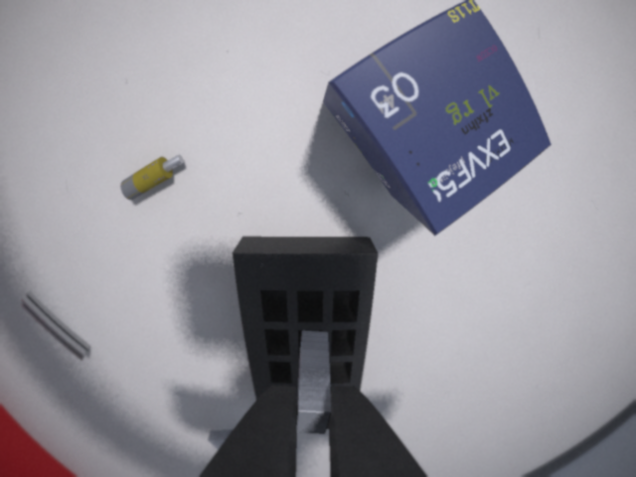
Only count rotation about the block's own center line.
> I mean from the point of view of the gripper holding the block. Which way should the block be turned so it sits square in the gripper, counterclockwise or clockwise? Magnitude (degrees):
Counterclockwise, 5.0°
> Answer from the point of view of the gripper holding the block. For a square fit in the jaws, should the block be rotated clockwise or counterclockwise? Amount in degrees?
Counterclockwise, 5.0°
